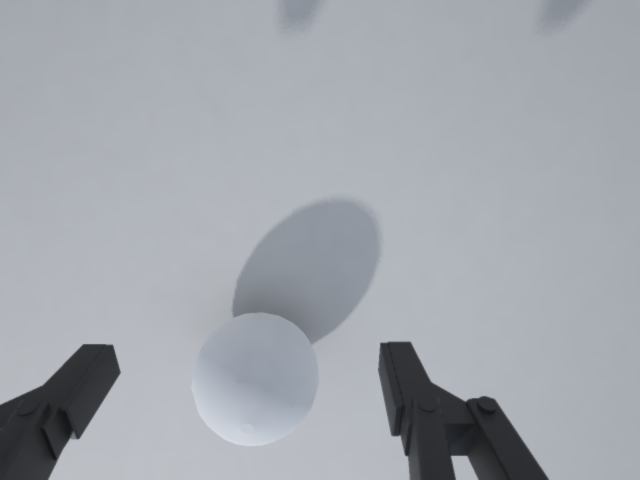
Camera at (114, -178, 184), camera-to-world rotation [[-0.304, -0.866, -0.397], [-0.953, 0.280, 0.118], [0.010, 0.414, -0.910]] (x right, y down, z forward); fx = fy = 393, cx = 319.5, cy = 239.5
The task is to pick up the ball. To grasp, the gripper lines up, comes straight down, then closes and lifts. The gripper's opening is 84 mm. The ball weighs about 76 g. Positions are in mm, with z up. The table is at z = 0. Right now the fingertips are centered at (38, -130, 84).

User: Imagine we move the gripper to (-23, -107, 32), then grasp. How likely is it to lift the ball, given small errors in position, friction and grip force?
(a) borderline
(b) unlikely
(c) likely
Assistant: c
